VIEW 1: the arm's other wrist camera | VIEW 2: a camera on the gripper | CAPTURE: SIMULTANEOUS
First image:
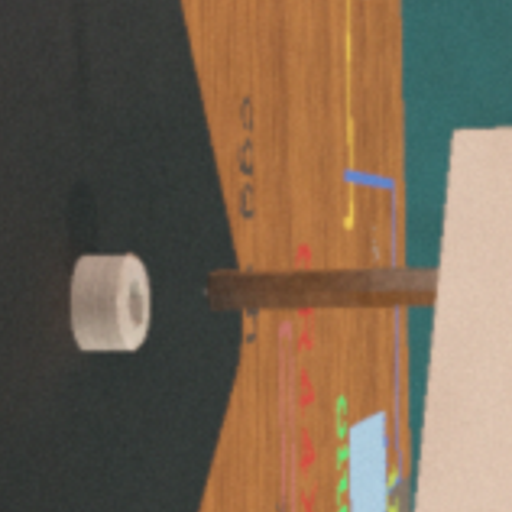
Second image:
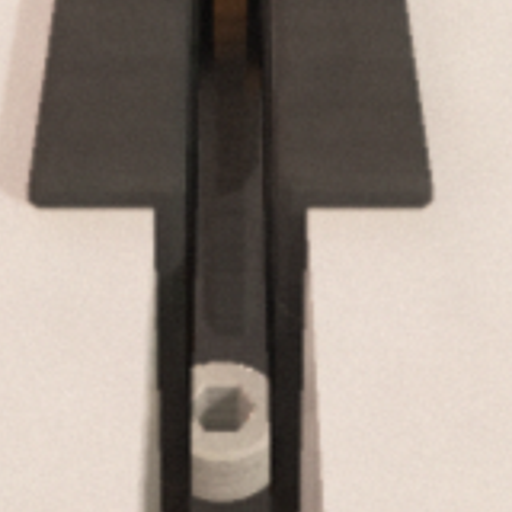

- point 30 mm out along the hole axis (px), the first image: (454, 296)
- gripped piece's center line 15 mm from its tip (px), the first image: (367, 287)
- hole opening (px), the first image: (136, 302)
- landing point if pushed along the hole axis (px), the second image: (230, 382)
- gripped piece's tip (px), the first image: (210, 290)
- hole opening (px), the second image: (221, 406)

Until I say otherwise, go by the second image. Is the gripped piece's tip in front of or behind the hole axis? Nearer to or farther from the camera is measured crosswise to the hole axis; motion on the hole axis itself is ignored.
behind

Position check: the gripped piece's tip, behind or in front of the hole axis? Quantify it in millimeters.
2.2 mm behind
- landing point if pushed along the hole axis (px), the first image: (143, 292)
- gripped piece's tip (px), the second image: (230, 320)
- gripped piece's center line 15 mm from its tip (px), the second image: (230, 166)
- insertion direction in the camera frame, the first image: [-1.00, 0.02, 0.06]
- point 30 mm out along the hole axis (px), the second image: (220, 92)

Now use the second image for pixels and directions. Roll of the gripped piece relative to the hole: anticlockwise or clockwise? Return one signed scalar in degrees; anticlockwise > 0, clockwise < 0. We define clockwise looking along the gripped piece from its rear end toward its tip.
0
